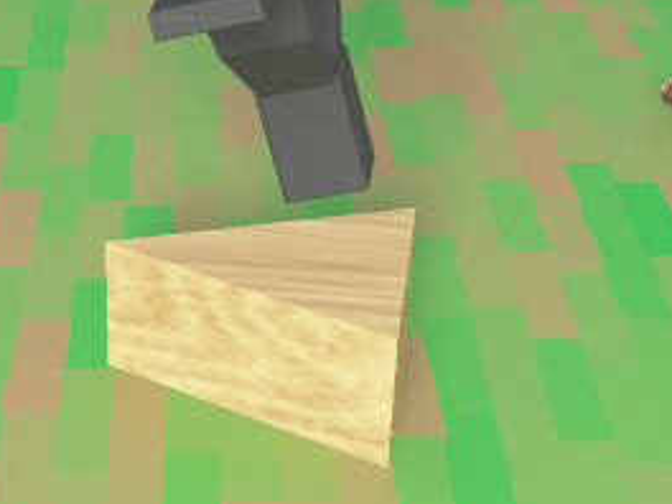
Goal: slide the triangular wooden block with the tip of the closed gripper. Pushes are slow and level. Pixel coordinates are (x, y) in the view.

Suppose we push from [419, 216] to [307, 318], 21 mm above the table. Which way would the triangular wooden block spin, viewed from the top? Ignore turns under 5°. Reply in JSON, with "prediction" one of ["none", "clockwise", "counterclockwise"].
{"prediction": "clockwise"}
